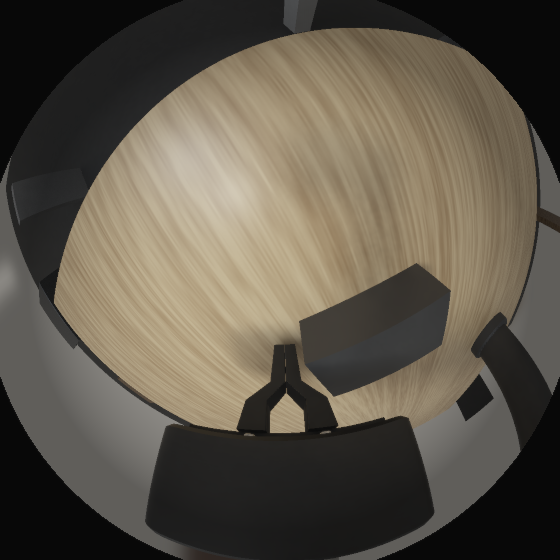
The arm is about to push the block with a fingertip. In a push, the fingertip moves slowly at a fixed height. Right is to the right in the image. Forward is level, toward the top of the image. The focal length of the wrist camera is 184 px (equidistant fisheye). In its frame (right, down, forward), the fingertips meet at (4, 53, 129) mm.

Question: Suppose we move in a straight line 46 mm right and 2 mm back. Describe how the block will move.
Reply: It slides, and turns counterclockwise by about 15° (seen from above).

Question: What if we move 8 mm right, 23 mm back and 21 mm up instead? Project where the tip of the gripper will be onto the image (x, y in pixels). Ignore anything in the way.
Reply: (296, 390)

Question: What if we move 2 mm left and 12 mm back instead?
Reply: (281, 361)

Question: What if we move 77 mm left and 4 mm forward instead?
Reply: (187, 343)
